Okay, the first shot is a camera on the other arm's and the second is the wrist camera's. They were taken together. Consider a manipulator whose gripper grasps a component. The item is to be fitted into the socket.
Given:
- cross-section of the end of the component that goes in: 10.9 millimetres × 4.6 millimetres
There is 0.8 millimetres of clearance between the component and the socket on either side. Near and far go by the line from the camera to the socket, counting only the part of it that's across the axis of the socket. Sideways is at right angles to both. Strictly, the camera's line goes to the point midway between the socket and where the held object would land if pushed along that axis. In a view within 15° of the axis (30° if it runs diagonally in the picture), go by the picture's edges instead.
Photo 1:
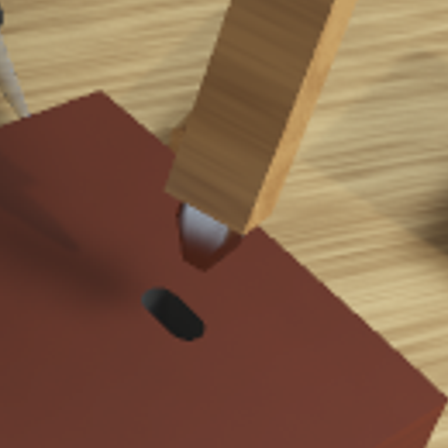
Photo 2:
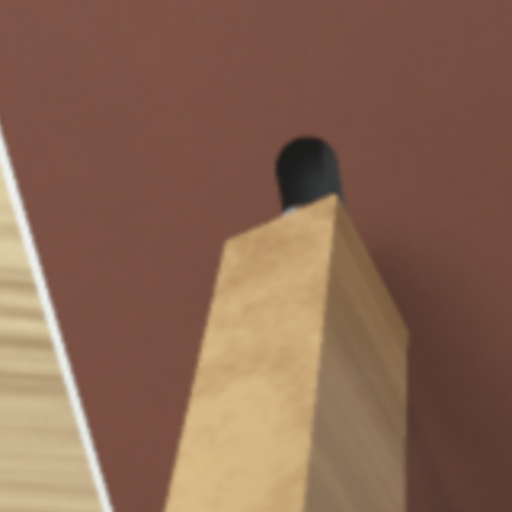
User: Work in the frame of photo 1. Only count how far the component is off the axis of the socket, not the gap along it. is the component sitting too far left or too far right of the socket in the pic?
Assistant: too far right
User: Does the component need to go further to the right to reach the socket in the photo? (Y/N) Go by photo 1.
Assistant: N
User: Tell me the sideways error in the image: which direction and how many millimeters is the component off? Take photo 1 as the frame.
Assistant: Right, 1.6 mm
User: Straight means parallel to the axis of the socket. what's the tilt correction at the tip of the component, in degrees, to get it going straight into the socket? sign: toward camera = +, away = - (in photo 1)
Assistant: -12.5°
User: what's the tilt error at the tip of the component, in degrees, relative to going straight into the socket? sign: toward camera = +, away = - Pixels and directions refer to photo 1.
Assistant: +12.5°
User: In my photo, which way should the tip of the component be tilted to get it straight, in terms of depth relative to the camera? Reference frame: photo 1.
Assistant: Away from the camera
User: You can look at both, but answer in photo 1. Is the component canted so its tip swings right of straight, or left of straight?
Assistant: Left
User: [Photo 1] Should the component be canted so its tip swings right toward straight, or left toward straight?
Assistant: Right
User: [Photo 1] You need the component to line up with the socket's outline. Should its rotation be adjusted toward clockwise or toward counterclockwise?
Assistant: It should be adjusted toward clockwise.
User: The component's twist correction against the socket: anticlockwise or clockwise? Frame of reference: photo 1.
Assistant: The twist correction is clockwise.
